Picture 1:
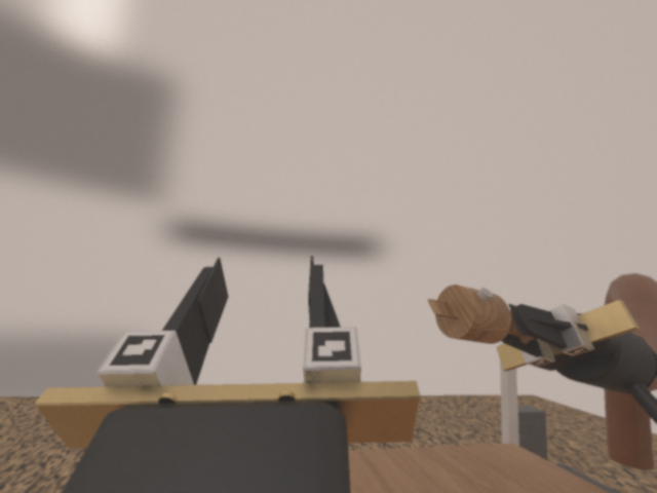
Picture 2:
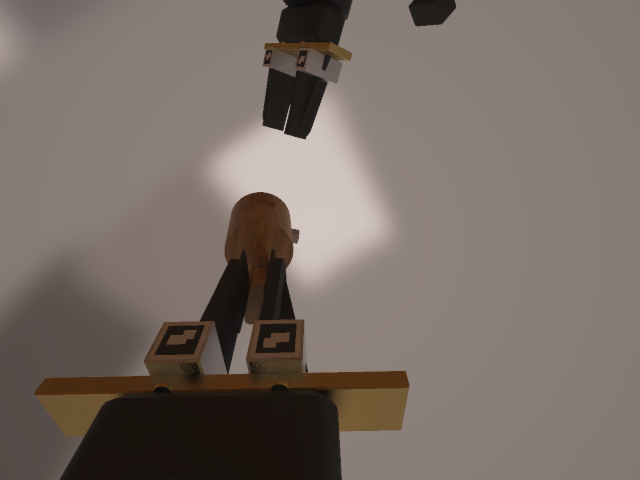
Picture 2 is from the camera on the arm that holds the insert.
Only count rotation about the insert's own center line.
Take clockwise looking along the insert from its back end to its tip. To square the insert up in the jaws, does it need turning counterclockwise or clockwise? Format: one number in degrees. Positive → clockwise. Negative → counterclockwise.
-16
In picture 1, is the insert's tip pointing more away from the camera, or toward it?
toward
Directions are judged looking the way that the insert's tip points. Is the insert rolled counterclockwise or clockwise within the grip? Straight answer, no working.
clockwise
